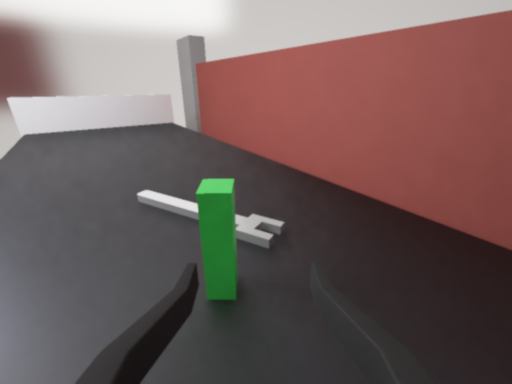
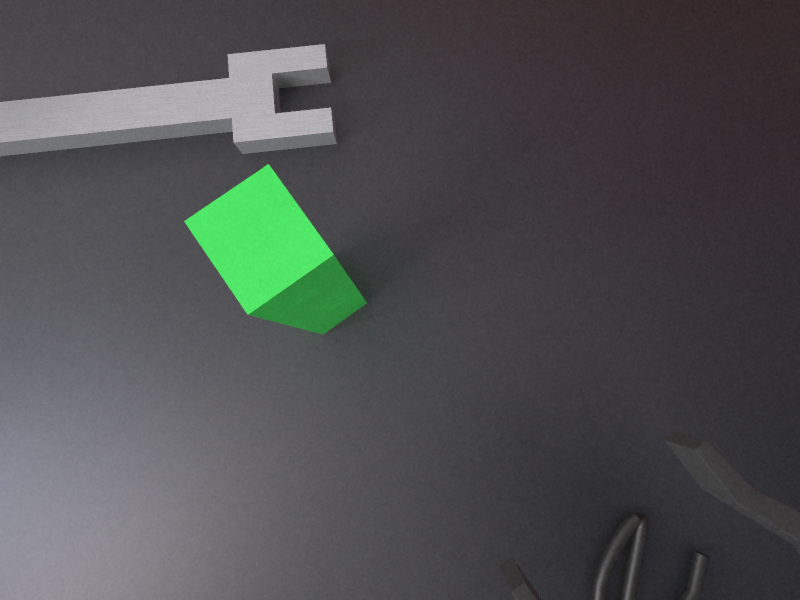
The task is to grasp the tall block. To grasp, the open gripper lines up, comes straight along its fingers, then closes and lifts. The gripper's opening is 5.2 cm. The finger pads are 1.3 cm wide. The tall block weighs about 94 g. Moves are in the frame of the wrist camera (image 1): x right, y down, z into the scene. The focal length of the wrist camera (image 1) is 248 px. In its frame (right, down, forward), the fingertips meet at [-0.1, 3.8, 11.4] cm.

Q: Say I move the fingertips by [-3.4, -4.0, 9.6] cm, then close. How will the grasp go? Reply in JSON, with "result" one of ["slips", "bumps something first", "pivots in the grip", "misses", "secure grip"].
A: {"result": "secure grip"}

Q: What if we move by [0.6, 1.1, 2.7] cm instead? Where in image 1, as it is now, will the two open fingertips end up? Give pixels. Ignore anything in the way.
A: [219, 278] and [311, 277]

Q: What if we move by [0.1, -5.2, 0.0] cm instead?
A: [201, 162] and [313, 162]
